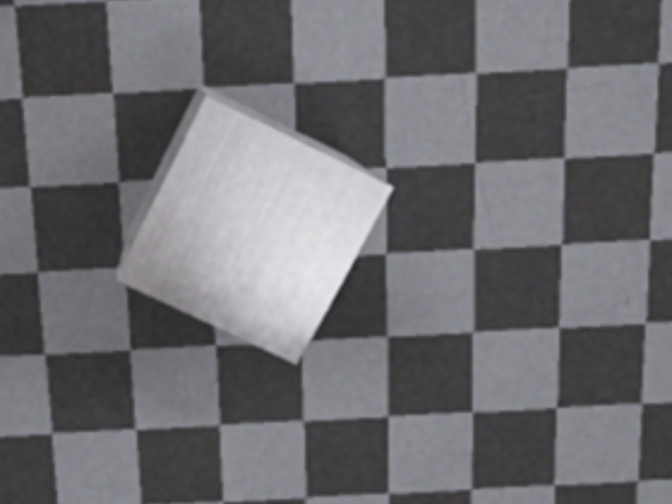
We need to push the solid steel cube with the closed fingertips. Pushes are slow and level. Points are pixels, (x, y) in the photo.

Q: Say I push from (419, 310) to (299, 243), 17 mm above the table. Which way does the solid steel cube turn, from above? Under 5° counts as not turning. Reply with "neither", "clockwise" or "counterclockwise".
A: neither

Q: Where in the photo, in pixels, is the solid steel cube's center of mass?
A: (243, 210)

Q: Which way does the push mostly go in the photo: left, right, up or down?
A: left
